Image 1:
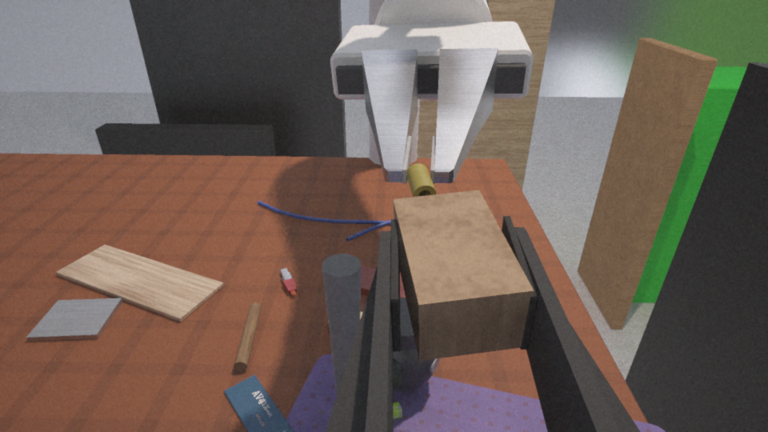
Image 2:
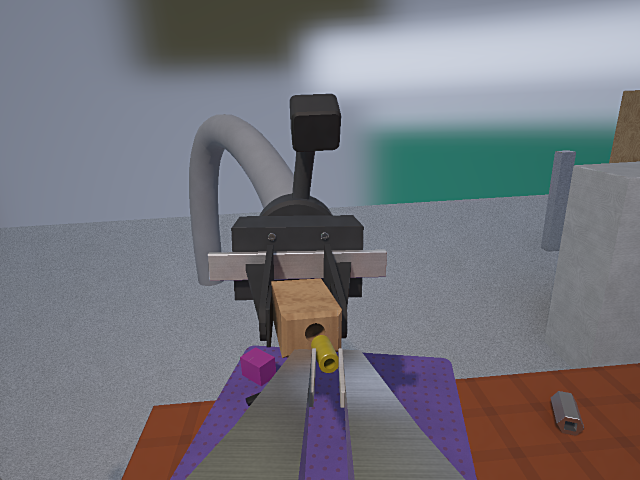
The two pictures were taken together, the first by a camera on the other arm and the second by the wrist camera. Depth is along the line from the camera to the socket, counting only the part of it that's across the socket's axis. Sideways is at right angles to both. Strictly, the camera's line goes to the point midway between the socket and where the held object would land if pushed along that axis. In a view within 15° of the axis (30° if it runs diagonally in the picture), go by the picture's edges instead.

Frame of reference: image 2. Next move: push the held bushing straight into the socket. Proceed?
Yes. It's lined up and straight, so push it straight in.
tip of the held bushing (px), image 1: x=424, y=195
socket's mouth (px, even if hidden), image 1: x=431, y=214
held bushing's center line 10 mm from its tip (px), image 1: x=419, y=179
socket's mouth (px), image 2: x=315, y=332
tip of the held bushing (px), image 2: x=320, y=344
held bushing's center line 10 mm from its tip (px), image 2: x=326, y=357
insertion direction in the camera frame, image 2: [-0.21, -0.22, 0.95]
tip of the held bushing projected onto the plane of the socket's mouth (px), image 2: x=315, y=332
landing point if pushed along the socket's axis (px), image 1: x=431, y=214
